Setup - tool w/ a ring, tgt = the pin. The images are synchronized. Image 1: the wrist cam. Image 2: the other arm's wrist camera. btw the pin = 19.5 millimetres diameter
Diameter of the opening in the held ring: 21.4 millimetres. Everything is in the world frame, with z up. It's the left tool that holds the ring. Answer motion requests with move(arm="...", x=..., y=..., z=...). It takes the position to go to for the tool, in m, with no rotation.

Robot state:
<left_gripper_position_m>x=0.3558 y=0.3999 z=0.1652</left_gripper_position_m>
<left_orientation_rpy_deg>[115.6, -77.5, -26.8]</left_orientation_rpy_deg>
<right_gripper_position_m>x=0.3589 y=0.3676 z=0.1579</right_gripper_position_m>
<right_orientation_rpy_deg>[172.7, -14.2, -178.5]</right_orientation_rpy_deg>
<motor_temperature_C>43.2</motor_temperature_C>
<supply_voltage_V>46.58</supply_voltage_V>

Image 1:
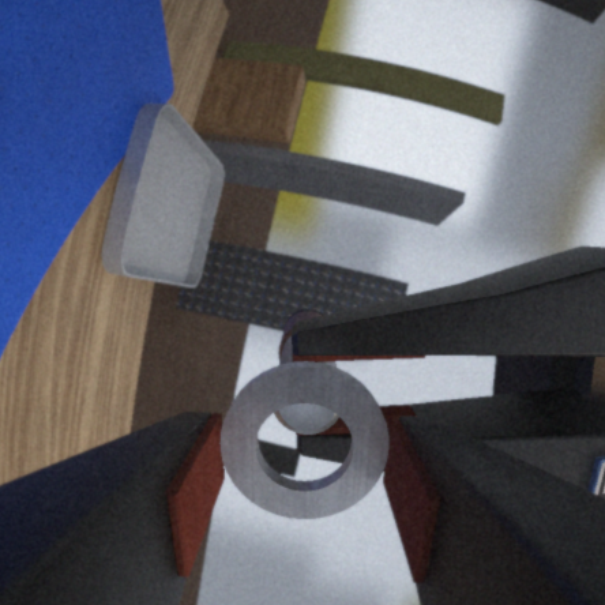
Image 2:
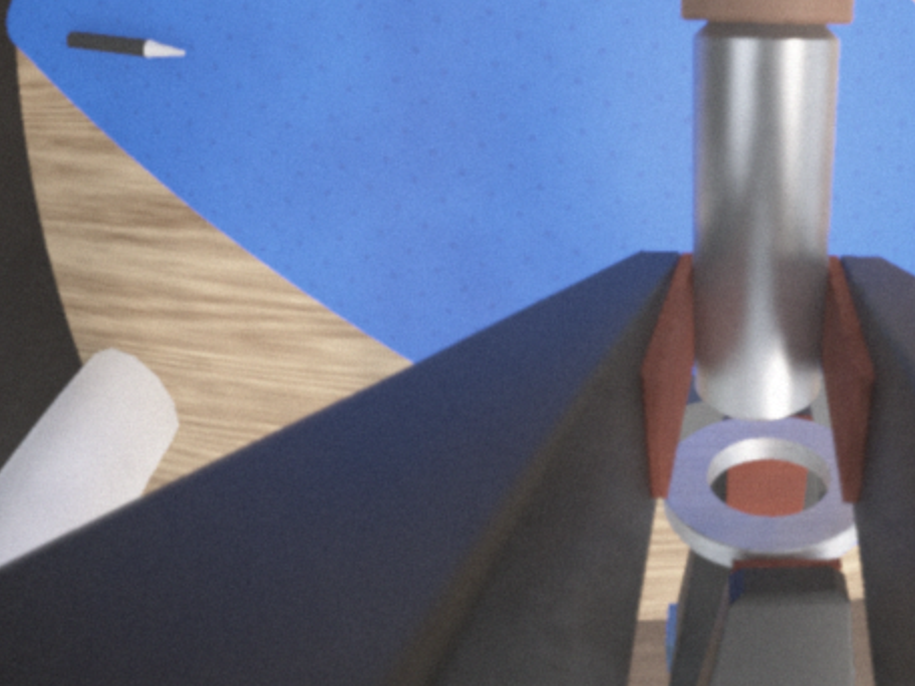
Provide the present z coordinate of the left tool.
0.1652 m
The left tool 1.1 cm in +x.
move(arm="left", x=0.3668, y=0.3999, z=0.1652)
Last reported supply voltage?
46.58 V
